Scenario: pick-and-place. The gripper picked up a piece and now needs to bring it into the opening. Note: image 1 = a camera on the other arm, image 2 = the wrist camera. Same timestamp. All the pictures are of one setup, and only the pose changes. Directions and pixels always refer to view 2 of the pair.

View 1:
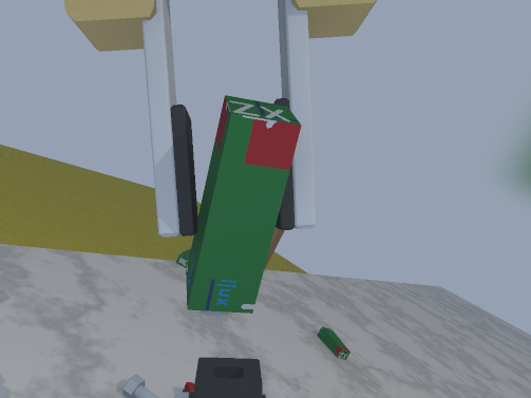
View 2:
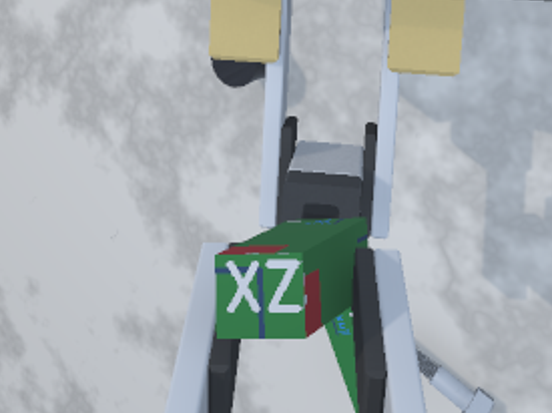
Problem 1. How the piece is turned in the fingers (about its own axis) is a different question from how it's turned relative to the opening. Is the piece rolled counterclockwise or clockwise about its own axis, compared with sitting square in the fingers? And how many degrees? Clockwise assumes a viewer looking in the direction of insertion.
counterclockwise, 5°
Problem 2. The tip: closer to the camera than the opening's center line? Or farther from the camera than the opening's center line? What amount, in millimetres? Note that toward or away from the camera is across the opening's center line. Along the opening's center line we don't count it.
closer, 1.4 mm

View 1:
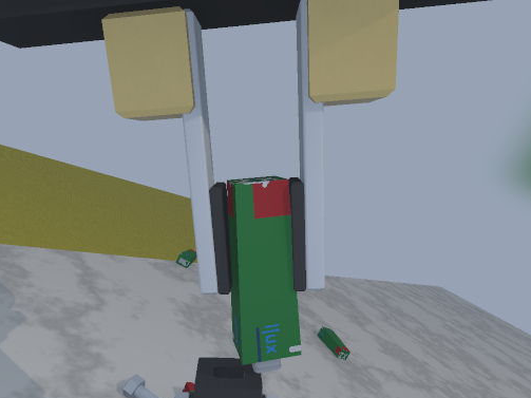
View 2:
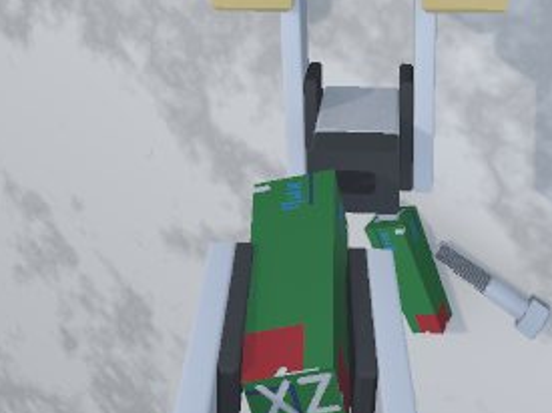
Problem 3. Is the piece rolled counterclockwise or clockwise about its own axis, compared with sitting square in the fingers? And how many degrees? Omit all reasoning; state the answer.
counterclockwise, 15°
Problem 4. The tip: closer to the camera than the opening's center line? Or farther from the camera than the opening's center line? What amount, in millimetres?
farther, 1.8 mm

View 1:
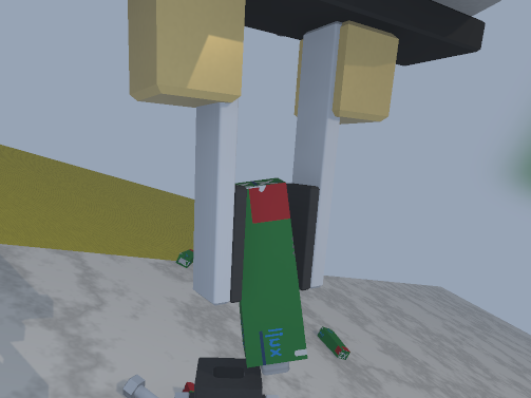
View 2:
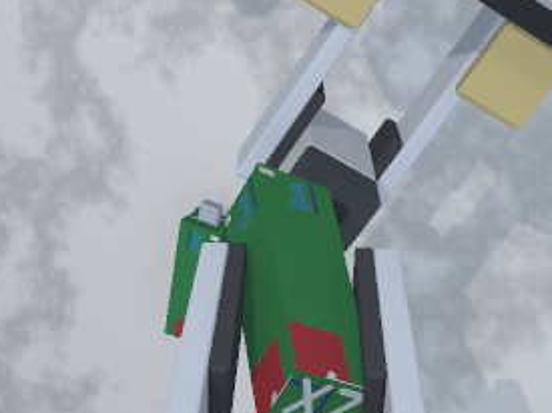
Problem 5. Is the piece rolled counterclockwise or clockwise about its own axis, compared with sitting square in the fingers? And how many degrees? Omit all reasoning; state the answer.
clockwise, 27°
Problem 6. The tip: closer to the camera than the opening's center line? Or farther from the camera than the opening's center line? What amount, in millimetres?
closer, 5.5 mm

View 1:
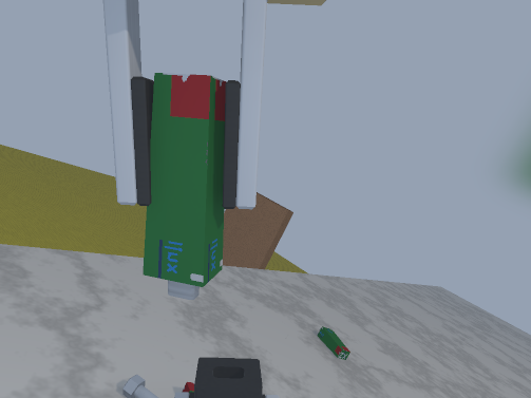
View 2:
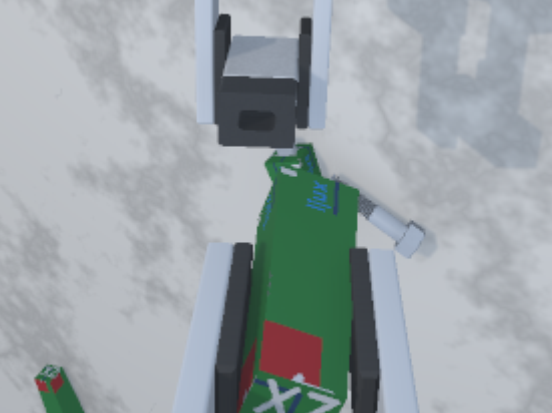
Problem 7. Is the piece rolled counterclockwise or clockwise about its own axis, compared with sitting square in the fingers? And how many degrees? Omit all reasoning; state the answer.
clockwise, 18°

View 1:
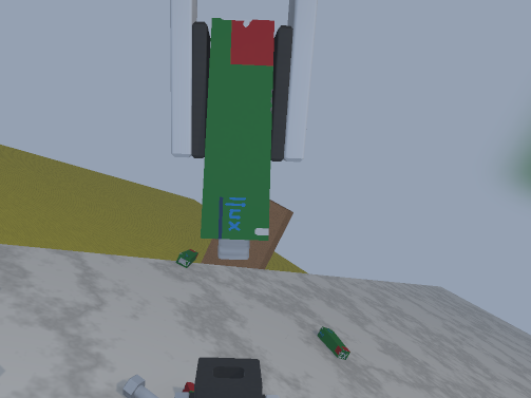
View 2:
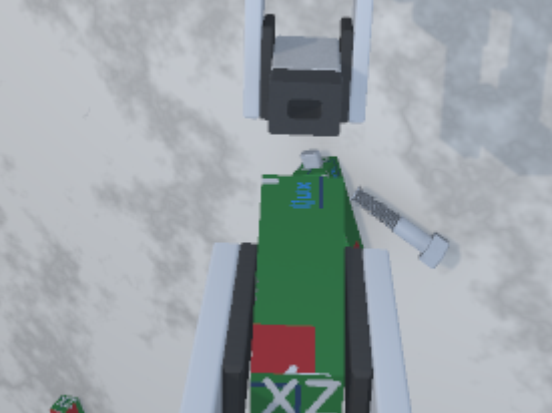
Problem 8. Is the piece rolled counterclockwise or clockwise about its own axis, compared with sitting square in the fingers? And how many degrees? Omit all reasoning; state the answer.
0°
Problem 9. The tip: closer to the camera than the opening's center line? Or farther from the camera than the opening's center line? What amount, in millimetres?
0.0 mm

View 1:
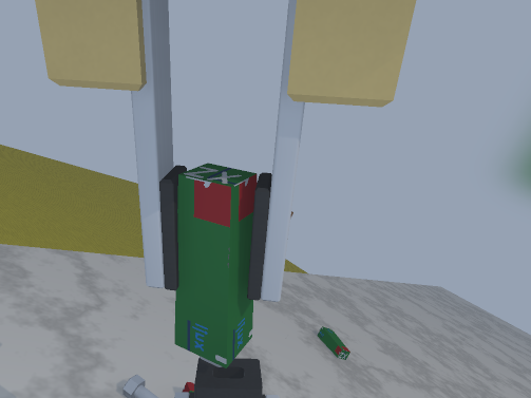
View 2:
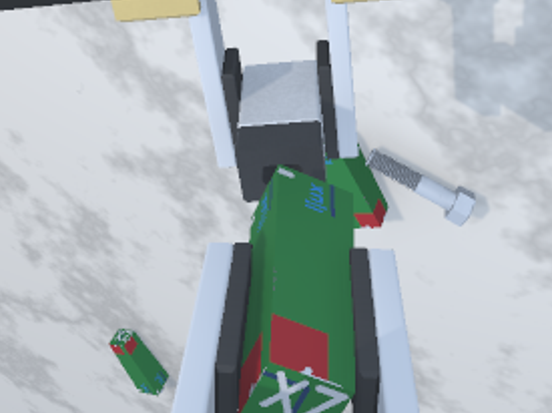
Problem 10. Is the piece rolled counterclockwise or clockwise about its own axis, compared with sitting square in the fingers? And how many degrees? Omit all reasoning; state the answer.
clockwise, 22°
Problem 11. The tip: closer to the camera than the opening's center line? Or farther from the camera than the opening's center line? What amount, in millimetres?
closer, 0.7 mm
